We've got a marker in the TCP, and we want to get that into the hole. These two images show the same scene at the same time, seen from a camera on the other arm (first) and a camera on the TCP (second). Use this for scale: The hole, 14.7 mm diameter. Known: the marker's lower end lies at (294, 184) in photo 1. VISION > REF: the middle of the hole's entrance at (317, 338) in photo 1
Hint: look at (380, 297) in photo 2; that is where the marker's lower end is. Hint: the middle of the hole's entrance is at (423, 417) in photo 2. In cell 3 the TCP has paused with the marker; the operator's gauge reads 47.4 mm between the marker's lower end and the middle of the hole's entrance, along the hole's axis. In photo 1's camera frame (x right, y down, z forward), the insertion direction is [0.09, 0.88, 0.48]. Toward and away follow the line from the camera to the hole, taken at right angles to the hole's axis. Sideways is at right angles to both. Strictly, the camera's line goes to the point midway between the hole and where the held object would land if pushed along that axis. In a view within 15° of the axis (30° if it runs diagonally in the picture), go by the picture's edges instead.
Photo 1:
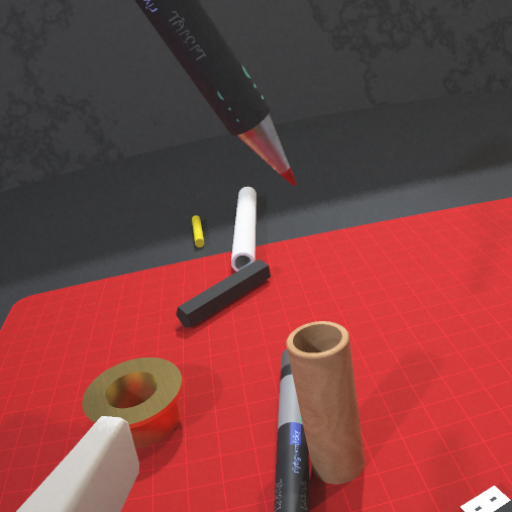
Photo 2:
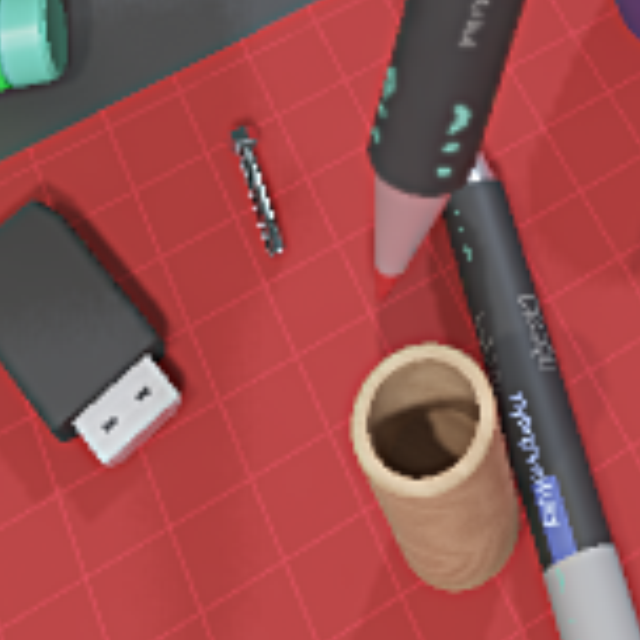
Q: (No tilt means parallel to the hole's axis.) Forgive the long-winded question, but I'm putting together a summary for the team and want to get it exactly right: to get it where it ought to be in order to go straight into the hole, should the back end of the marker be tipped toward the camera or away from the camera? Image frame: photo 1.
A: Away
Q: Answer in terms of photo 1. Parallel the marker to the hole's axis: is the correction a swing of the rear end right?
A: Yes
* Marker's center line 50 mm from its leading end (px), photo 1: (183, 23)
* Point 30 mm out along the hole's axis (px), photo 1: (303, 246)
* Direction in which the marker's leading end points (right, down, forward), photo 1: [0.42, 0.62, 0.66]
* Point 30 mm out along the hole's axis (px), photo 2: (397, 342)
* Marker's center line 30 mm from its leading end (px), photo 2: (438, 95)
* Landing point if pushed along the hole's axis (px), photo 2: (424, 423)
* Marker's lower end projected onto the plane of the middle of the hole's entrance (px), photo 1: (317, 336)
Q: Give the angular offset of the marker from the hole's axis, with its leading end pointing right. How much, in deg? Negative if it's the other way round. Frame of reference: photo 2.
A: -23.0
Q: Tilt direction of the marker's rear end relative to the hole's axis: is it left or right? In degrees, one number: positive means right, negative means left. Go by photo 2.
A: +23.0
